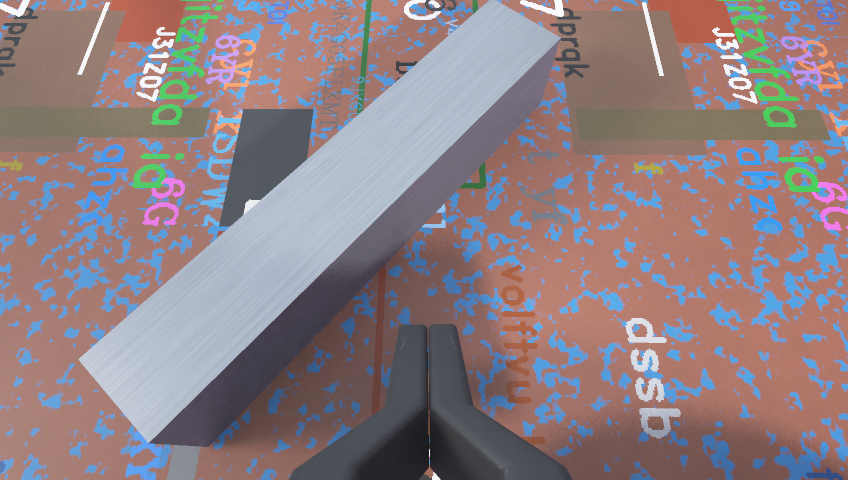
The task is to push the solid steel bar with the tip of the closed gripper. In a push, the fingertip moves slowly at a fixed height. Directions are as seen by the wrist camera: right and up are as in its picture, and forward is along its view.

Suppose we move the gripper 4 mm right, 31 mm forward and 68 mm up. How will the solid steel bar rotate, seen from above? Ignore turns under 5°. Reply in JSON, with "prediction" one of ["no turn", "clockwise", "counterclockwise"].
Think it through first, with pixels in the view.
The push goes from (428, 357) to (440, 126).
In the view, it goes mostly up.
The center of mass is at (362, 202).
The push's line passes right of the center of mass.
Pushing up, right of the center of mass, turns it counterclockwise.
Answer: {"prediction": "counterclockwise"}
